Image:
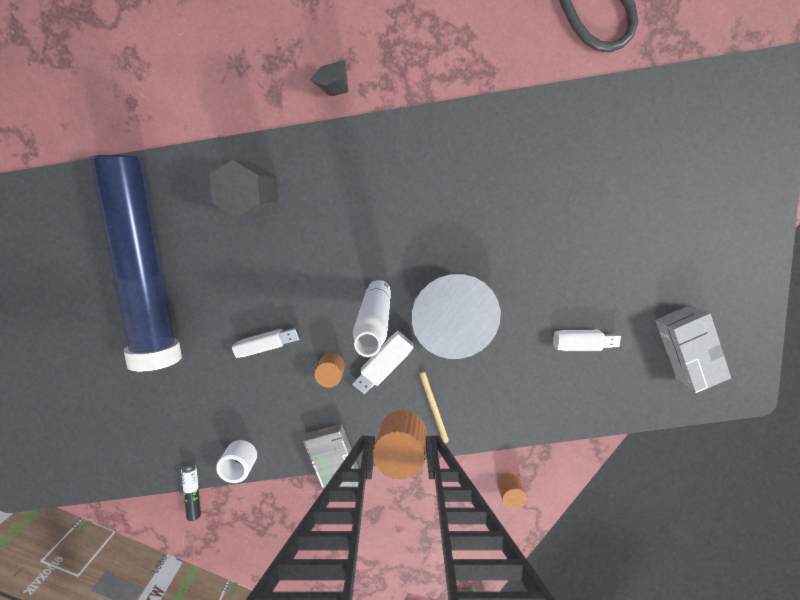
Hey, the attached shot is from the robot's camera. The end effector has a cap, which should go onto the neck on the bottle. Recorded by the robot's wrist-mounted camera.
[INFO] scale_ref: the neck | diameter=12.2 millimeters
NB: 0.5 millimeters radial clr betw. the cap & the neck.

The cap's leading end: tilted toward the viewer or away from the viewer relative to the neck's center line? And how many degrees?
Away, 4.1°

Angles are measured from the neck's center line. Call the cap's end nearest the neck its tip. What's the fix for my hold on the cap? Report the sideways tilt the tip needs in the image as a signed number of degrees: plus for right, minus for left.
-5.9°

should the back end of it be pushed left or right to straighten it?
right

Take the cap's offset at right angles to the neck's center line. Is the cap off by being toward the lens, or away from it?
Away from the lens, 22.5 mm.
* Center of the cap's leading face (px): (403, 431)
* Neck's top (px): (367, 344)
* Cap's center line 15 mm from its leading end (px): (399, 452)
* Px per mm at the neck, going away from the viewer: 2.1
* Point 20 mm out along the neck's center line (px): (363, 362)
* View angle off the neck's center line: 21.3°
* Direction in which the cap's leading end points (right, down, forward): [0.10, -0.19, 0.98]
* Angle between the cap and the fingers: 8.0°
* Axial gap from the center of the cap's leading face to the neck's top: 32.6 mm
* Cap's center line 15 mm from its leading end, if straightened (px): (403, 455)
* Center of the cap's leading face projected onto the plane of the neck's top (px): (402, 392)
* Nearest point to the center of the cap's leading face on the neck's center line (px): (360, 375)
